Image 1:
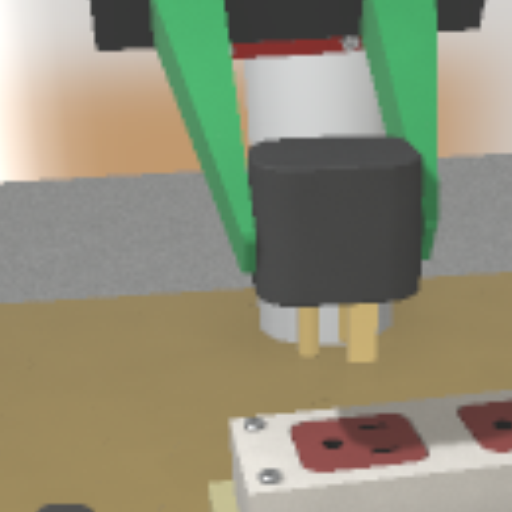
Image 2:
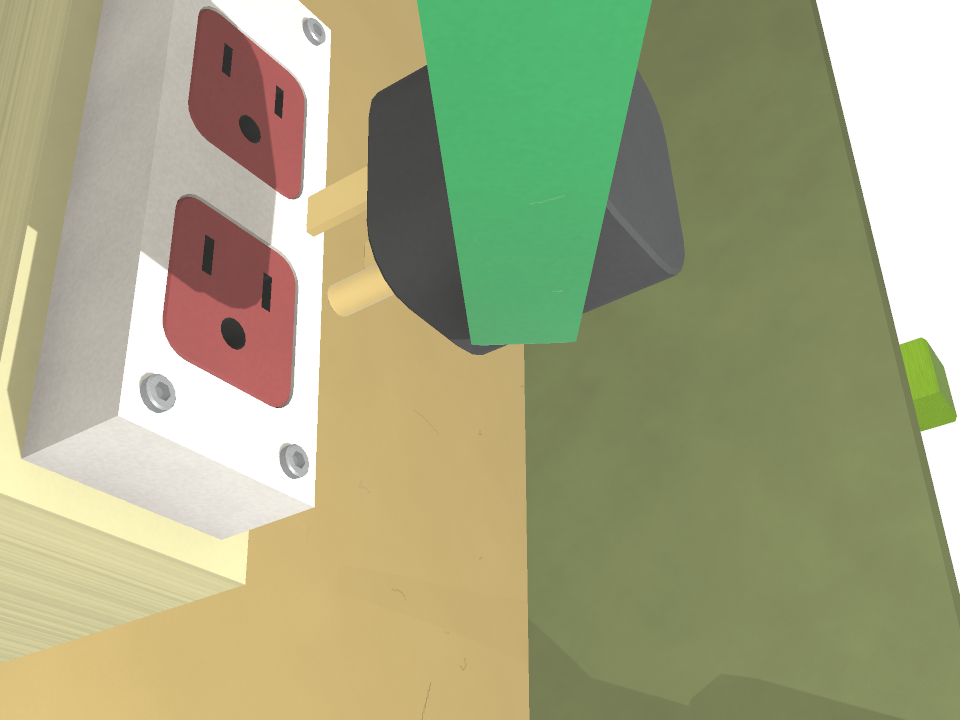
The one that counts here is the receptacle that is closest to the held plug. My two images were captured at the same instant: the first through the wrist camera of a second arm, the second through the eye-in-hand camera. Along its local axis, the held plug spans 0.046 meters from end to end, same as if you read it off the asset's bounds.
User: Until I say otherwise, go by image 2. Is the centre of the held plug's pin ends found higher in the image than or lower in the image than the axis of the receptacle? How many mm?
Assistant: Lower, 2.1 mm
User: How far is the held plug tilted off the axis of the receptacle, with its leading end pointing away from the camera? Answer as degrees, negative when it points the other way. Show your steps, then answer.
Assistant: If it were straight, the held plug would be seen about 57° from end-on
It's seen about 59° from end-on
Its tail end leans 59 - 57 = 2° away from the camera, so its leading end points towards the camera
=> -2
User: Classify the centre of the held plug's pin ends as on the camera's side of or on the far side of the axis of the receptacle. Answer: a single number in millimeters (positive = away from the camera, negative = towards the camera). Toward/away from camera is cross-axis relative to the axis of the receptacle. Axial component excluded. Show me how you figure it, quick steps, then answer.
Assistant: Image 2: leading end at (337, 268), receptacle at (236, 301)
Image 1: leading end at (334, 352), receptacle at (357, 440)
Let g be the gap along the axis, d the offset away from image 2's camera, and s the offset downward in image 2
s ≈ 2.1 mm
In image 2 it looks 14.7 mm out along the axis: 0.79 g + 0.61 d = 14.7
In image 1 it looks 19.9 mm out along the axis: 0.89 g - 0.25 d - 0.37 s = 19.9
Solving: g = 22.0 mm, d = -4.4 mm
=> -4.4
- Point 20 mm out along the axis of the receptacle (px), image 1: (355, 361)
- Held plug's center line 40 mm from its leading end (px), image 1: (334, 180)
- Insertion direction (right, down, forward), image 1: [0.04, 0.94, 0.35]
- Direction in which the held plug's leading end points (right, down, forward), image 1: [0.02, 0.93, 0.36]
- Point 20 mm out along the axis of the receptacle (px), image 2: (334, 253)
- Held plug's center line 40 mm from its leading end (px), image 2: (580, 150)
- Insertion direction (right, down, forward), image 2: [-0.82, 0.32, 0.47]
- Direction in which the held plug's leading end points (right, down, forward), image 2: [-0.82, 0.34, 0.45]
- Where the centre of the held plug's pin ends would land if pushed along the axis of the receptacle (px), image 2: (226, 321)
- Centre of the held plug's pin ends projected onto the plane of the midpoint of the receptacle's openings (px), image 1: (337, 439)
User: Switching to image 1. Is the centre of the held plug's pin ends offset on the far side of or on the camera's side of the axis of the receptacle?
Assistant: Far side
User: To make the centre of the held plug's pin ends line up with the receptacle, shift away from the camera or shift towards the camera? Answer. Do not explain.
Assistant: Towards
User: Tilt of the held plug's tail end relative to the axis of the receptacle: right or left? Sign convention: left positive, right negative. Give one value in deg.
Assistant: -1
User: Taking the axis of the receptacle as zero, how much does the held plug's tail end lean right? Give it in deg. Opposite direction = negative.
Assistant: 1
